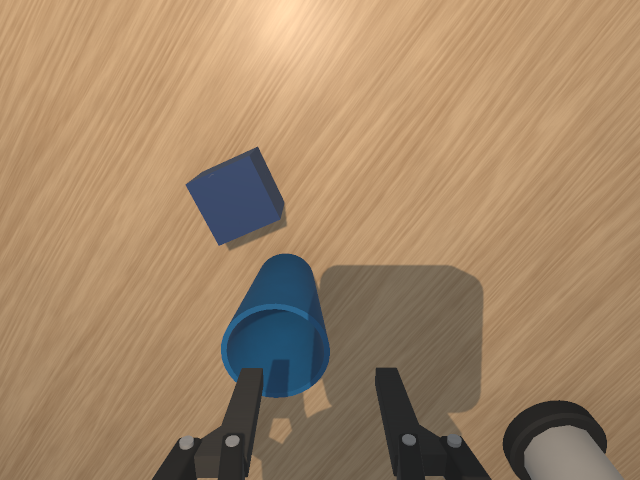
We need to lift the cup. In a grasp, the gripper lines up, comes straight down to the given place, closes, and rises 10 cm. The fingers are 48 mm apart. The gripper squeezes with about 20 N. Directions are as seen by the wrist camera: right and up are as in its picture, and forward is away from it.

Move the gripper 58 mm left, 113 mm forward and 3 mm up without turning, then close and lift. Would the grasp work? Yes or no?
Yes
